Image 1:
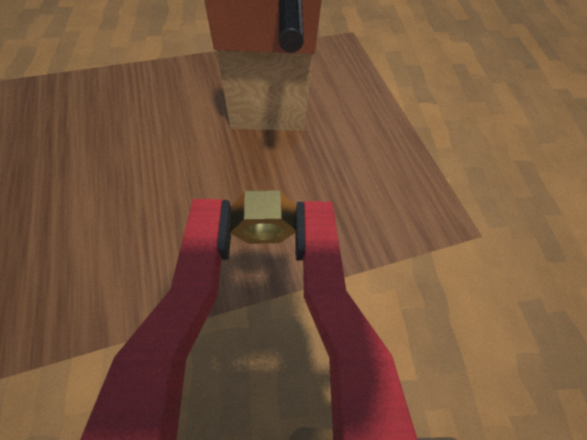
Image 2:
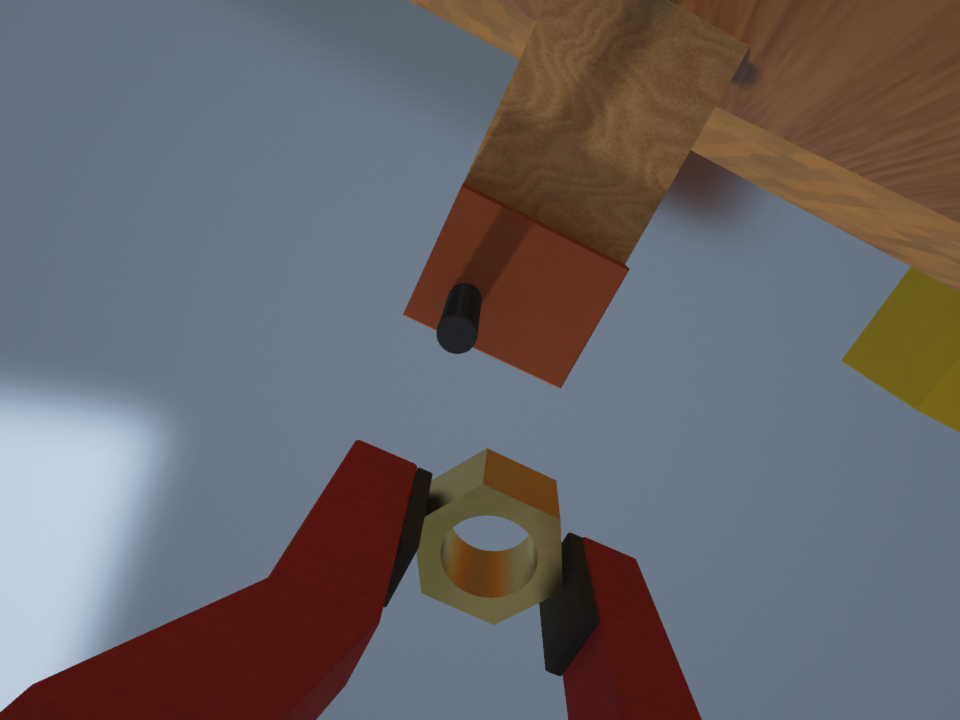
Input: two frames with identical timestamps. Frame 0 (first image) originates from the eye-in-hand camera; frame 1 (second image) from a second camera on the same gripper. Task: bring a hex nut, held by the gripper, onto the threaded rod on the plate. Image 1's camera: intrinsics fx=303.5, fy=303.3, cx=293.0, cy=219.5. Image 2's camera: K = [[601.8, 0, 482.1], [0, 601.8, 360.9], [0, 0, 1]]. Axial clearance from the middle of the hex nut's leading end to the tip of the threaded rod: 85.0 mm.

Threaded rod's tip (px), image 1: (291, 41)
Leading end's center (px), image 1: (263, 205)
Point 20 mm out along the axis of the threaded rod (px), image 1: (291, 70)
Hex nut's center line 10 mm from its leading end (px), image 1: (263, 231)
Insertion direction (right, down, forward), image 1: [-0.02, -0.89, 0.45]
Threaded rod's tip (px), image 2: (456, 335)
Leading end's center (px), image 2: (492, 514)
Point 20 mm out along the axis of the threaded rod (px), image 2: (451, 359)
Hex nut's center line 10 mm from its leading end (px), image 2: (488, 556)
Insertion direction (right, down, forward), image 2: [0.03, -0.34, 0.94]
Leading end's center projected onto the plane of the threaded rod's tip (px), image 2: (496, 339)
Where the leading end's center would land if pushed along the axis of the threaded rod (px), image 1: (268, 48)

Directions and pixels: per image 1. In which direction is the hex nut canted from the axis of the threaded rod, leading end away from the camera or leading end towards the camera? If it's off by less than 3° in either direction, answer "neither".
neither

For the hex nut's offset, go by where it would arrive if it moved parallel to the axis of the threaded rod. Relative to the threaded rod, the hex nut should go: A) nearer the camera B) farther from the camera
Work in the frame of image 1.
A

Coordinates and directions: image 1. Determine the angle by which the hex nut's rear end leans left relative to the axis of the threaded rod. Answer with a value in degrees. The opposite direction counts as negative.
-2

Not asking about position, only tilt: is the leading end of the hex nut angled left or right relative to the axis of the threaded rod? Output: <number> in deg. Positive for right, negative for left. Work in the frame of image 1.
-2

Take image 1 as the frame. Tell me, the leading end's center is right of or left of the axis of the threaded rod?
Left
